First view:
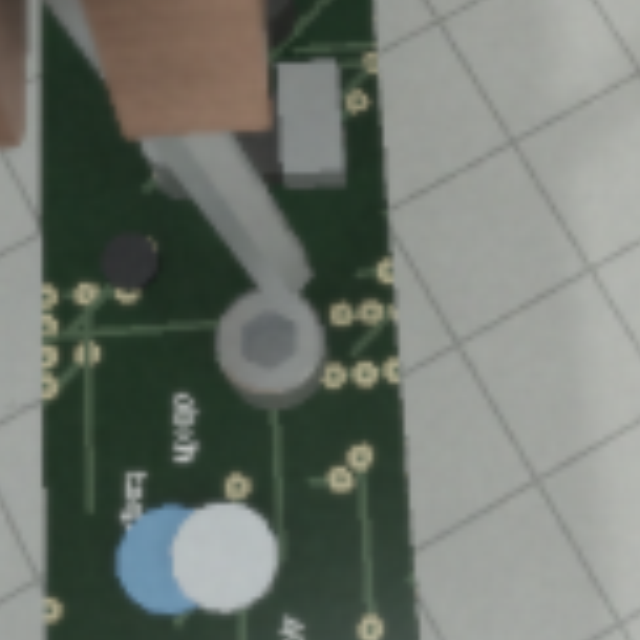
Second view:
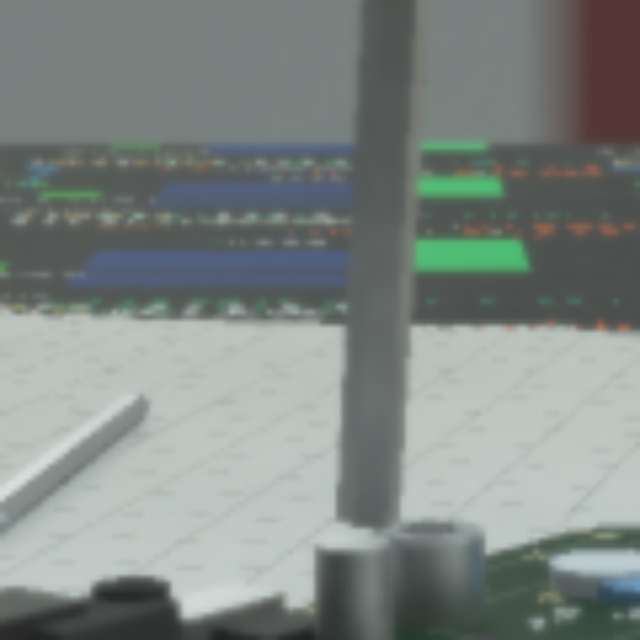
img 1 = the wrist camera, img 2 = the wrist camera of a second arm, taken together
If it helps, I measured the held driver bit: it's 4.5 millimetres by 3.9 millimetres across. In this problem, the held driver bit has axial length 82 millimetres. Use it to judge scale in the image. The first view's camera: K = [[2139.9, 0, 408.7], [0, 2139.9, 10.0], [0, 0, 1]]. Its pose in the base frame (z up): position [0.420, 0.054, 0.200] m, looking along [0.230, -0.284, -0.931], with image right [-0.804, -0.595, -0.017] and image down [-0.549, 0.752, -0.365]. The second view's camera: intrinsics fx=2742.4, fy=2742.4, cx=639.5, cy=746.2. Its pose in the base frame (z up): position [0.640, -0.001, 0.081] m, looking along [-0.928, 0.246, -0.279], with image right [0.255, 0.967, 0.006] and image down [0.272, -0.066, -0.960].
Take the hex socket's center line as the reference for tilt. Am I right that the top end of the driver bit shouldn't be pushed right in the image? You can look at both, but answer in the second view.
Yes

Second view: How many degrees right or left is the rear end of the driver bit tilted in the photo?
4° right.

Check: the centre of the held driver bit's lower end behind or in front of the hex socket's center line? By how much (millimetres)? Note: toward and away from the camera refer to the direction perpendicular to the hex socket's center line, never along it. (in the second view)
2.8 mm in front

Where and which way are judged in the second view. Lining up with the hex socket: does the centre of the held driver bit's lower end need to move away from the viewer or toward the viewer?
Away

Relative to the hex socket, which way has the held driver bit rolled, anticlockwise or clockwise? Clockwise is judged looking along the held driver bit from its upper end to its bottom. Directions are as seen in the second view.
Anticlockwise

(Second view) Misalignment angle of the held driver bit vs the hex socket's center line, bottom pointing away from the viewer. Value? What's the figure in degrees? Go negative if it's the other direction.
3

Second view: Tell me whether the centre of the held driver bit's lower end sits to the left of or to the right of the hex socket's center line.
Left

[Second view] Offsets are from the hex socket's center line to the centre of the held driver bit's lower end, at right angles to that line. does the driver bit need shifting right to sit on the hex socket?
yes
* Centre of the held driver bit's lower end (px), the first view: (284, 272)
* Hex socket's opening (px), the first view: (269, 339)
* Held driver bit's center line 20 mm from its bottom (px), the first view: (236, 201)
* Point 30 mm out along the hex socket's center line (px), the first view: (231, 232)
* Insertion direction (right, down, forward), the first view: [0.02, 0.37, 0.93]
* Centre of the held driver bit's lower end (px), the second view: (367, 523)
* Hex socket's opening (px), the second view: (427, 528)
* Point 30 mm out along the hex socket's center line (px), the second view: (420, 93)
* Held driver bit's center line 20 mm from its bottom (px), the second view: (383, 234)
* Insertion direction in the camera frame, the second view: [-0.01, 0.96, 0.28]
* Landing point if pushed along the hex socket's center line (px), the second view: (367, 537)
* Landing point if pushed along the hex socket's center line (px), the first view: (285, 275)

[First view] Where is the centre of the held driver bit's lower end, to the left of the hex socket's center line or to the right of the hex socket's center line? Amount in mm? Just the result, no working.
1.1 mm right
